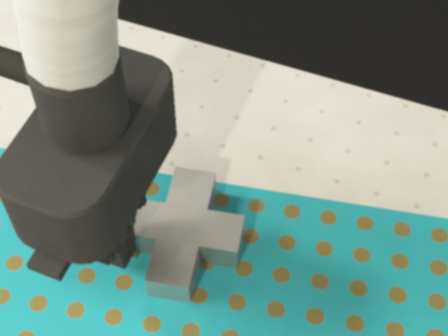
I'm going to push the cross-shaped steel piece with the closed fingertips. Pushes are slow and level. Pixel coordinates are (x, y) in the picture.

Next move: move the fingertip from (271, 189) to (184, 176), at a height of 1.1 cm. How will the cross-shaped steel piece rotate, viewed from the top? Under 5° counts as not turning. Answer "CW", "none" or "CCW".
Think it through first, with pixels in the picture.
In the picture, it goes mostly left.
The center of mass is at (182, 232).
The push's line passes above the center of mass.
Pushing left, above the center of mass, turns it counterclockwise.
Answer: CCW
